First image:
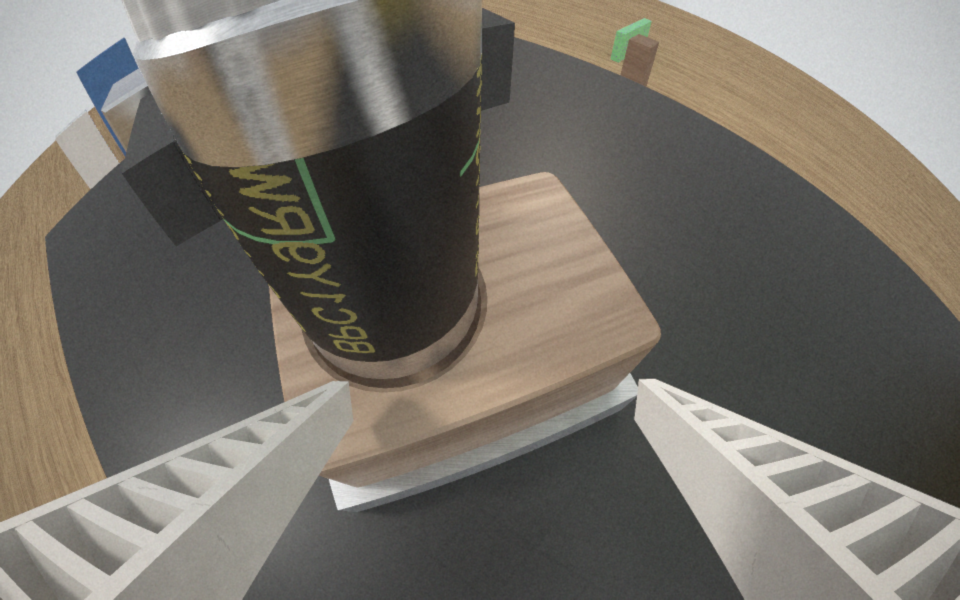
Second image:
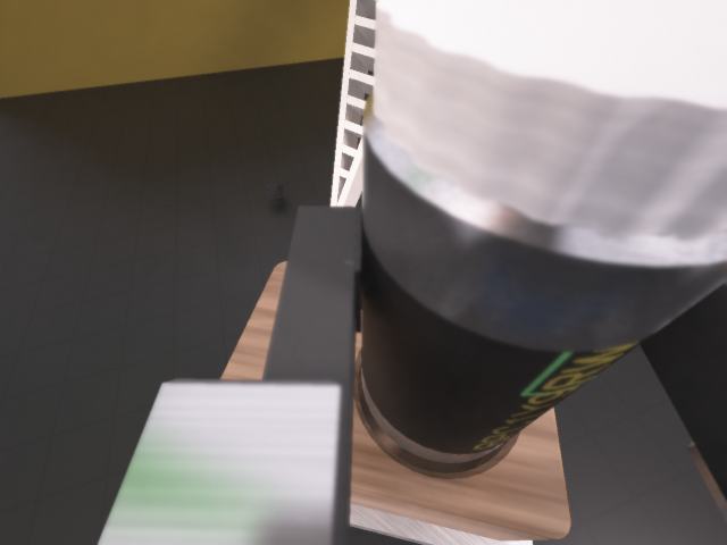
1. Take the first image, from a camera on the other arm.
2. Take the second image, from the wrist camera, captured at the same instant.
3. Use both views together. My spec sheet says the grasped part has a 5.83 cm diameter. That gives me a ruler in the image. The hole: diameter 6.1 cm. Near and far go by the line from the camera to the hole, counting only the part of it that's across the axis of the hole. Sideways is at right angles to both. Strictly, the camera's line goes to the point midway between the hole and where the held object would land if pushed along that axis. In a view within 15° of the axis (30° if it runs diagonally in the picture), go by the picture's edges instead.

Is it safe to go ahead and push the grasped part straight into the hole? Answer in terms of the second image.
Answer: Yes. It's lined up and straight, so push it straight in.
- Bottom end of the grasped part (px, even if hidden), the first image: (389, 297)
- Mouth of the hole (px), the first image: (390, 299)
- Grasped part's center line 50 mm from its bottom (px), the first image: (354, 185)
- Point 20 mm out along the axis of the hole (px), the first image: (379, 264)
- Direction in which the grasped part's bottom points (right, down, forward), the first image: [-0.01, 0.52, 0.86]
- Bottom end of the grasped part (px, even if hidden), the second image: (438, 377)
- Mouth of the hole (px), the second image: (436, 381)
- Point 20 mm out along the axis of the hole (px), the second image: (447, 358)
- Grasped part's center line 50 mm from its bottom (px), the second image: (471, 304)
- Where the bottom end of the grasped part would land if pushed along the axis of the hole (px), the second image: (437, 379)
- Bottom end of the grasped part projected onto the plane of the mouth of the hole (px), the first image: (390, 301)
